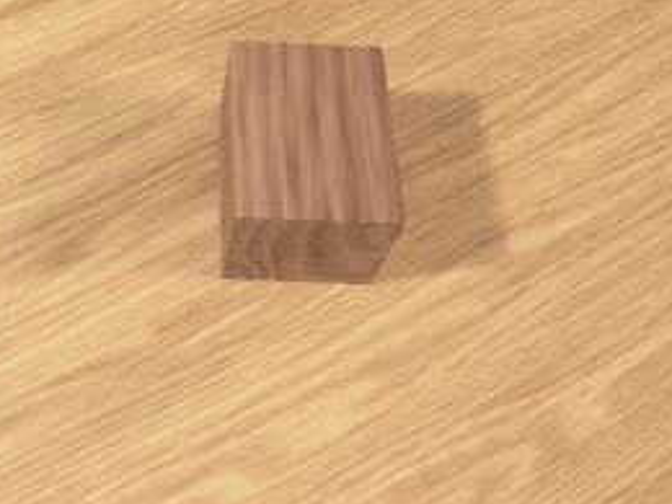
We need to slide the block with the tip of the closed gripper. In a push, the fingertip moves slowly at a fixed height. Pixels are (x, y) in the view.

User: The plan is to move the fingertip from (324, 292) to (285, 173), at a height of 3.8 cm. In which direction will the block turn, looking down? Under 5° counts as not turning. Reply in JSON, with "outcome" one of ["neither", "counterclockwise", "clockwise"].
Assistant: {"outcome": "clockwise"}
